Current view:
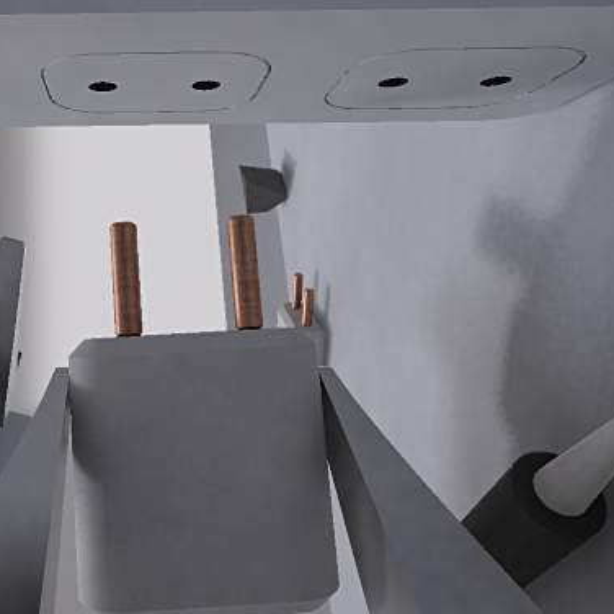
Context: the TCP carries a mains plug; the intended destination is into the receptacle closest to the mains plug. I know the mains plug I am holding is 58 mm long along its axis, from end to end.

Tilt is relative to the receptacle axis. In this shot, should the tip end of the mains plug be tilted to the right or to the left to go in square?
It should be tilted to the right.

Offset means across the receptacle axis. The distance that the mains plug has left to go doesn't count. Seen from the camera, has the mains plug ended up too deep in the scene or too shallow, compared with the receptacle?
Too shallow

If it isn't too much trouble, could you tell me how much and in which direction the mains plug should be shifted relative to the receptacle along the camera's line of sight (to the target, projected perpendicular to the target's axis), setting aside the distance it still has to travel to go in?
11.6 mm away from the camera

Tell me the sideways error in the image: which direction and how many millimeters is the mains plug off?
Right, 4.1 mm

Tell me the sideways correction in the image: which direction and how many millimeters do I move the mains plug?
Left, 4.1 mm
